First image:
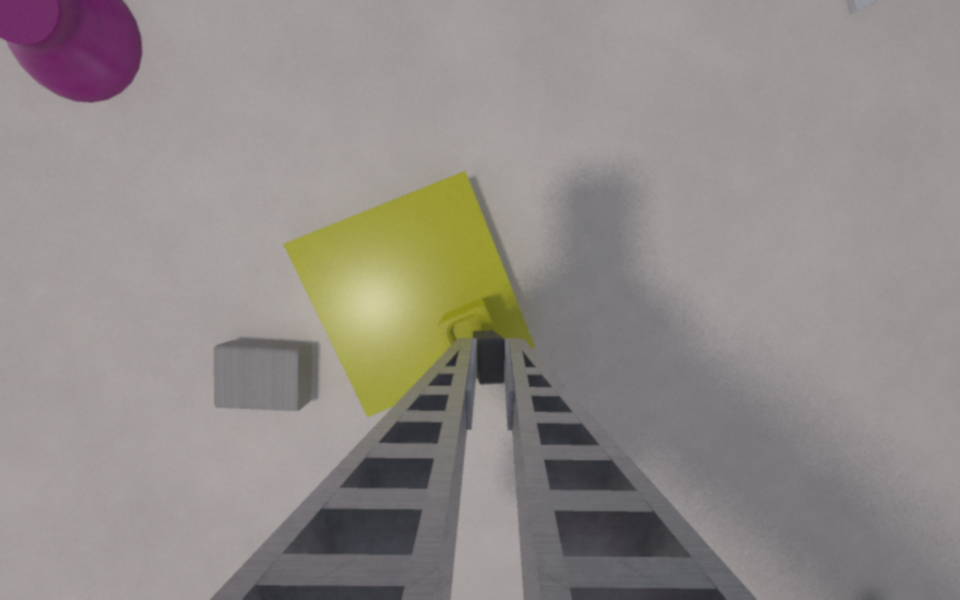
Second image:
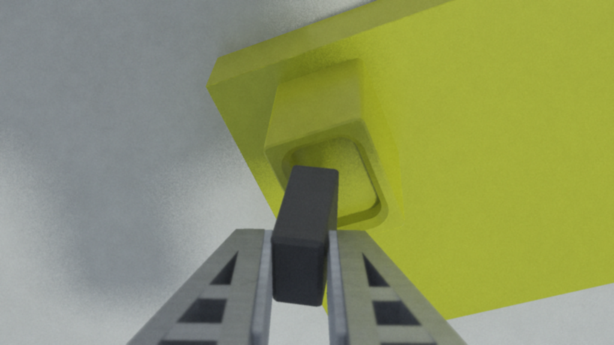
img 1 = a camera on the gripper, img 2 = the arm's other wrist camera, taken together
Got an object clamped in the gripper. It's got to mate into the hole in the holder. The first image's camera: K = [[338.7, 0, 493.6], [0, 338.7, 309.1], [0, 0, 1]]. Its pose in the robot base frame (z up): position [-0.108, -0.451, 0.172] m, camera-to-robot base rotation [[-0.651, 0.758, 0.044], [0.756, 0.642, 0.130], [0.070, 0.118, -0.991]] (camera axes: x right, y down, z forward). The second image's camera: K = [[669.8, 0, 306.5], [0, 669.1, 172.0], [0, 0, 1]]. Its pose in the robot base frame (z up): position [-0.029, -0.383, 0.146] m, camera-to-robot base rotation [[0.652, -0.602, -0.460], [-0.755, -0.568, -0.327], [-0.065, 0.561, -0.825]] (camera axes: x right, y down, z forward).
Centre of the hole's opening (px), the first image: (473, 344)
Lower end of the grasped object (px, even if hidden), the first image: (483, 349)
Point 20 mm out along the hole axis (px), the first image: (474, 357)
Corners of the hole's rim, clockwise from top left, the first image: (447, 327), (479, 314), (499, 361), (467, 374)
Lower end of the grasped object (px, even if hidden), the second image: (315, 197)
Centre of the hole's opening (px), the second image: (335, 188)
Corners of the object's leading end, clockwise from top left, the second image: (297, 166), (335, 169), (333, 226), (297, 222)
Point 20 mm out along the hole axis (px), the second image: (332, 258)
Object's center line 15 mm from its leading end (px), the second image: (302, 252)
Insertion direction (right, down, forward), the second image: [0.06, -0.56, 0.83]
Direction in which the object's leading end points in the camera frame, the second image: [0.16, -0.59, 0.79]
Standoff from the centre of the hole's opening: 4.3 mm
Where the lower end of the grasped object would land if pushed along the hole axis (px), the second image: (317, 183)
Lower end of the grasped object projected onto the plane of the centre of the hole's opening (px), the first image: (483, 347)
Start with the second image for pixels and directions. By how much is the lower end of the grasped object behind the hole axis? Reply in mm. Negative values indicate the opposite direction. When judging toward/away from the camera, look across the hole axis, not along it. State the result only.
-0.9
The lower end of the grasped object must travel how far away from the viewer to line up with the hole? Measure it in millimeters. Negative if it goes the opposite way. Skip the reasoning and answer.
0.9
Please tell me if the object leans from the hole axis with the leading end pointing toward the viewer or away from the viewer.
Toward
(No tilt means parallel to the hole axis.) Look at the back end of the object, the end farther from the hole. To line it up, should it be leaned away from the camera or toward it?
Toward it
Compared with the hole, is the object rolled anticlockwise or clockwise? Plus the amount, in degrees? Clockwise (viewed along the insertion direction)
22° clockwise
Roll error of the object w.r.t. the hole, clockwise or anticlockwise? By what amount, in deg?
22° clockwise
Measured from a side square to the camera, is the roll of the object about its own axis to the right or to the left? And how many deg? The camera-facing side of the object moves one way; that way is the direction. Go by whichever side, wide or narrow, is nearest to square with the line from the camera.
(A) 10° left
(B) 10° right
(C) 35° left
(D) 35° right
A
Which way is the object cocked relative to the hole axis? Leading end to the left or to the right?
Right
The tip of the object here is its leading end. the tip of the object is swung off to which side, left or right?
right
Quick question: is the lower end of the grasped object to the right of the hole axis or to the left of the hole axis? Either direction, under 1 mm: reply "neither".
Left
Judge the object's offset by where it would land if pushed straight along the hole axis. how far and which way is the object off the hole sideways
3.7 mm left
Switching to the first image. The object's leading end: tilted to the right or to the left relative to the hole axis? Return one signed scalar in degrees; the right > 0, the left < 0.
-6
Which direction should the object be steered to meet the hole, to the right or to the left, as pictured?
It should be steered to the left.
